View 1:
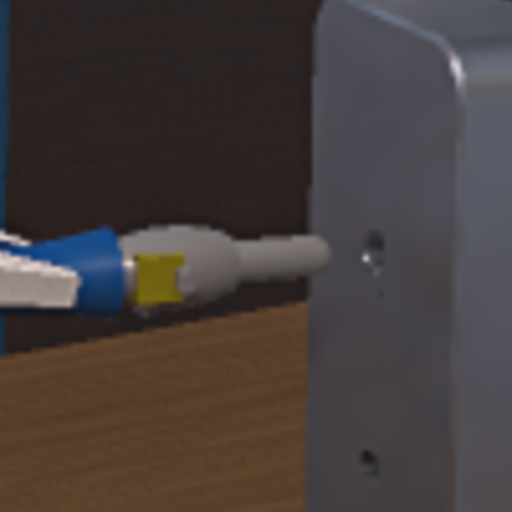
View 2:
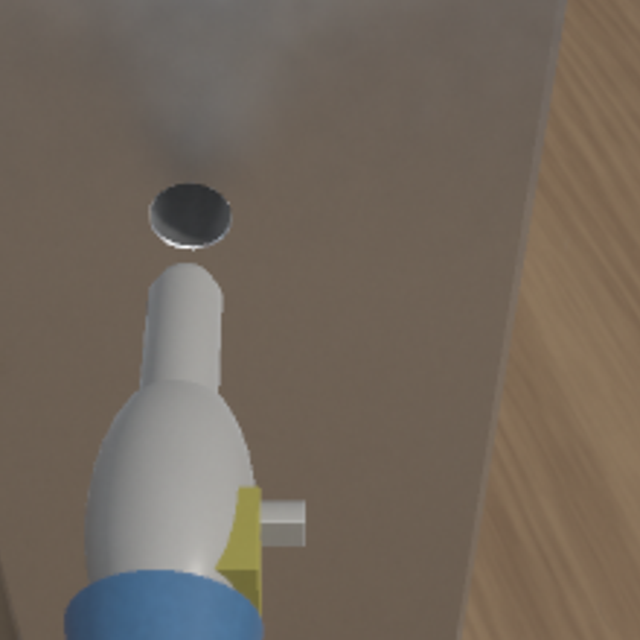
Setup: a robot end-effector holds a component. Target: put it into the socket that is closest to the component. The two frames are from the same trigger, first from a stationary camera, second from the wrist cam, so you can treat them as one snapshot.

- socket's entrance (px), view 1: (374, 248)
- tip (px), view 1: (324, 254)
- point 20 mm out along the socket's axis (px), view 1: (235, 261)
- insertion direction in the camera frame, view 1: [0.88, -0.02, 0.48]
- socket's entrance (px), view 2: (190, 216)
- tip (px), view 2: (186, 282)
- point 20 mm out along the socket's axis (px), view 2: (177, 406)
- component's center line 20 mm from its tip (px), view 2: (172, 492)
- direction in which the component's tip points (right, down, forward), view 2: [0.05, -0.75, 0.66]
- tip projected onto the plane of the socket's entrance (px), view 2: (190, 218)
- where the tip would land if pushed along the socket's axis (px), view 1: (374, 250)
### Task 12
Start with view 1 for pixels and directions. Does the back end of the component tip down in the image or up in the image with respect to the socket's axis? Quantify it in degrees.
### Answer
0°
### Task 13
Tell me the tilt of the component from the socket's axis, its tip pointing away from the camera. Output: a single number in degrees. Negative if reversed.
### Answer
0
